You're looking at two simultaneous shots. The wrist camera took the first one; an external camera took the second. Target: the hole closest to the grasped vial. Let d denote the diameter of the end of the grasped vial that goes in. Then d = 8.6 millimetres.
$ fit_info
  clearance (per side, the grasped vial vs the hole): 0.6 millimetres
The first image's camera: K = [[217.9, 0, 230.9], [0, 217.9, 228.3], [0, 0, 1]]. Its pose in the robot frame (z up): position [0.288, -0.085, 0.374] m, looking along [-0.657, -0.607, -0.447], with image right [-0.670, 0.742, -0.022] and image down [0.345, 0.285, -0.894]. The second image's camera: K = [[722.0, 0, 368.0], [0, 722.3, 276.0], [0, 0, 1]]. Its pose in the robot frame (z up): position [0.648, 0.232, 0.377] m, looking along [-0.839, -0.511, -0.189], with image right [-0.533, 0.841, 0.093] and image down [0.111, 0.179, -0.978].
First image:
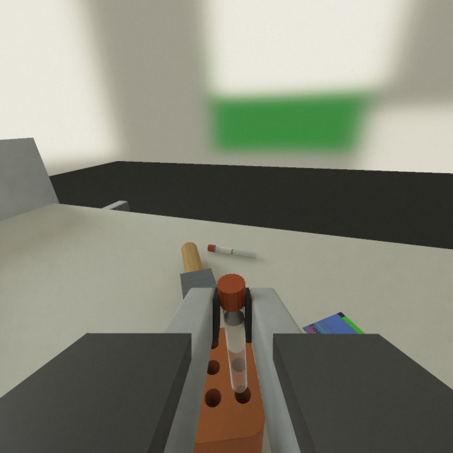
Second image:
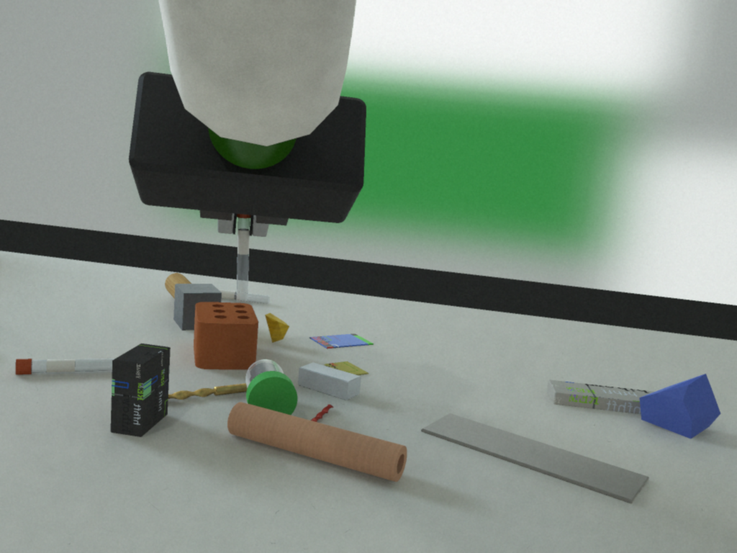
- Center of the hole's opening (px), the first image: (242, 394)
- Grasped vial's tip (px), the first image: (239, 384)
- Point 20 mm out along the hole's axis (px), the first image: (242, 373)
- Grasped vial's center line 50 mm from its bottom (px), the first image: (234, 324)
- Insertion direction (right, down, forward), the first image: [0.02, 0.89, 0.45]
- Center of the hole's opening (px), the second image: (243, 317)
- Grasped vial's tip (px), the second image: (242, 299)
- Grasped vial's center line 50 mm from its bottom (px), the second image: (243, 235)
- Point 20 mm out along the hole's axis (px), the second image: (245, 292)
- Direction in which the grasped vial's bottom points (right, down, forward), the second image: [-0.06, 0.97, 0.24]
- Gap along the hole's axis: 15 mm
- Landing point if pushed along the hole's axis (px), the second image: (240, 318)
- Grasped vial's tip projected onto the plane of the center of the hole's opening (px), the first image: (239, 399)

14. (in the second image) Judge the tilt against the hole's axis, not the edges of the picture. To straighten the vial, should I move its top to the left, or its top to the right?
Top to the right

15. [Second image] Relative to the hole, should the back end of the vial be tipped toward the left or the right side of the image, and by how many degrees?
Toward the right side, 2 degrees

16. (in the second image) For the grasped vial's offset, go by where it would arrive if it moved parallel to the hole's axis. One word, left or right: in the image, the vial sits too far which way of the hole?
left

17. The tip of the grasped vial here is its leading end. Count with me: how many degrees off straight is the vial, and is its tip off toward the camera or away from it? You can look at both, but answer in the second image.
3 degrees, away from the camera.

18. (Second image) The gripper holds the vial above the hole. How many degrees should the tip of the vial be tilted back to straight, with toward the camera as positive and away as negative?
+3°

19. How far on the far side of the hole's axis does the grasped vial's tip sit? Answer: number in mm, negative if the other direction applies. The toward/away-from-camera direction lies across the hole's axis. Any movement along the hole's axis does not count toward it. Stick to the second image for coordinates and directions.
-3

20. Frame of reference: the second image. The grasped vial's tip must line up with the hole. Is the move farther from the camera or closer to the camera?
Farther

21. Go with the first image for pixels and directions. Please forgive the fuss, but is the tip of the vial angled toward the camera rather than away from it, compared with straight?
No

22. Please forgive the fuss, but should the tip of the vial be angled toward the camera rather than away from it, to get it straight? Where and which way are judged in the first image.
Yes
